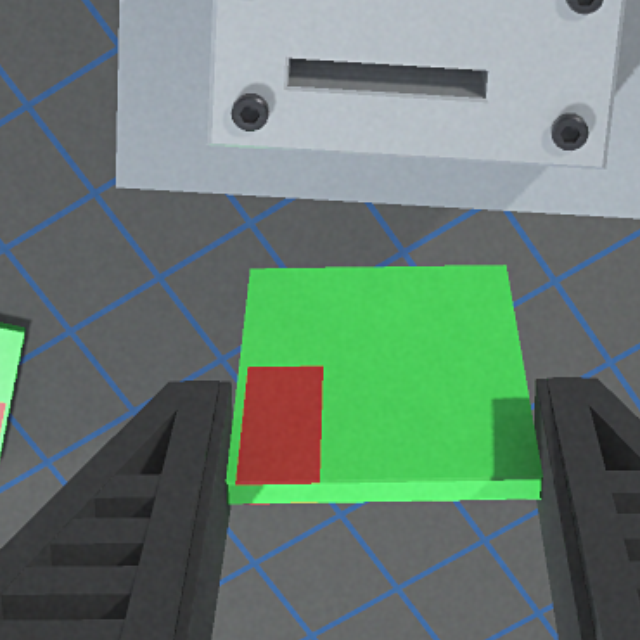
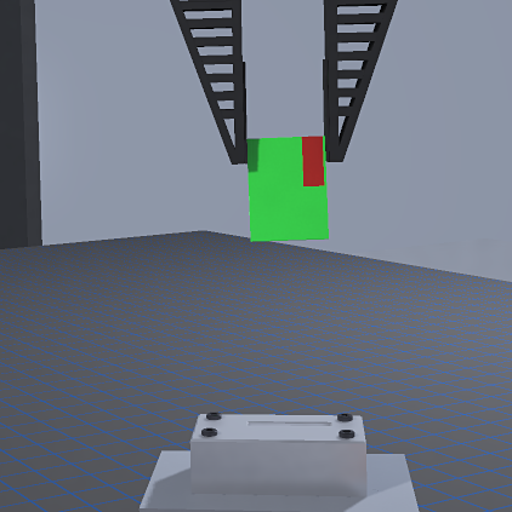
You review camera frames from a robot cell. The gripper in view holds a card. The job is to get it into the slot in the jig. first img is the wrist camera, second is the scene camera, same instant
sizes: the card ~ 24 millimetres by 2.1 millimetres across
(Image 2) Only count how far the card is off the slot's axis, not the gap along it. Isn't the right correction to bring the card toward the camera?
No
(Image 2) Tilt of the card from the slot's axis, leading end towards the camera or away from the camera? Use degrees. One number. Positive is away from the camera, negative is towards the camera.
-3
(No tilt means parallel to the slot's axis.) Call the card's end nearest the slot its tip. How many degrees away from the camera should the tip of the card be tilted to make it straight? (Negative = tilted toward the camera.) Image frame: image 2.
3°
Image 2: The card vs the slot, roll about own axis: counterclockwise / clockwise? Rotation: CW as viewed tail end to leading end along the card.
Counterclockwise
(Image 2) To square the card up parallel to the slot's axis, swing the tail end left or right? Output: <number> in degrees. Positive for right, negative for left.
+1
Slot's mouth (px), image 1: (387, 79)
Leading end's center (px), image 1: (378, 275)
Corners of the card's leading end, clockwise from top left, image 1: (250, 267), (505, 263), (505, 283), (251, 287)
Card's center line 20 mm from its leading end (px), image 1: (382, 399)
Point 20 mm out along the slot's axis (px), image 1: (388, 139)
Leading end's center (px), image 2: (289, 240)
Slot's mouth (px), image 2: (289, 423)
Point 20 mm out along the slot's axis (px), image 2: (288, 360)
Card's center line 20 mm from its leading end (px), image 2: (287, 175)
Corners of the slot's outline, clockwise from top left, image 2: (248, 421), (330, 422), (330, 425), (247, 424)
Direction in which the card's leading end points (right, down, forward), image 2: [0.04, 1.00, 0.00]
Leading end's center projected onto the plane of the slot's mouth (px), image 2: (293, 425)
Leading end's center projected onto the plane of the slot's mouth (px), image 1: (378, 64)
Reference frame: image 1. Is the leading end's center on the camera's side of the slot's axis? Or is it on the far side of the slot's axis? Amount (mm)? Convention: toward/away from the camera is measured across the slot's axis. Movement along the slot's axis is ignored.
2.0 mm to the camera's side
